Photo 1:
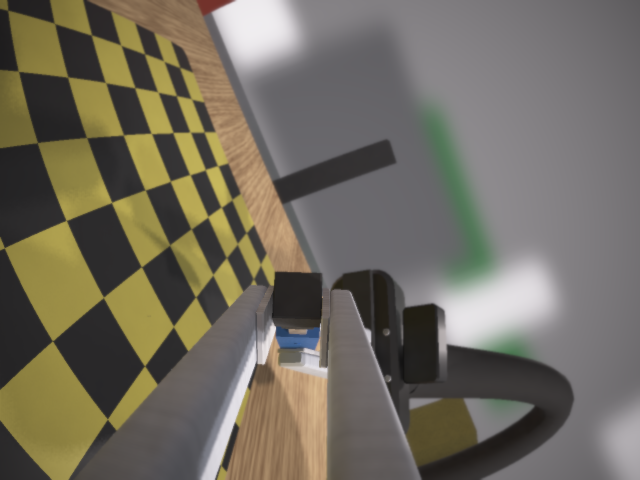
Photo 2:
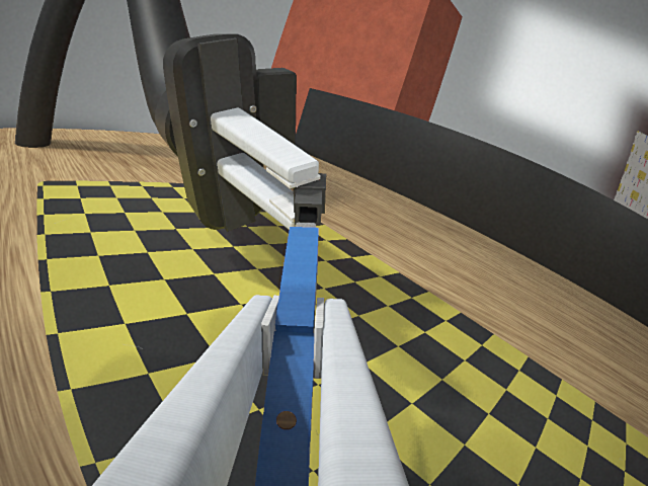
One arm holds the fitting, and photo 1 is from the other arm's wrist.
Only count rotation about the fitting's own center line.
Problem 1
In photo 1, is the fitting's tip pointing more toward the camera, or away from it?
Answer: toward
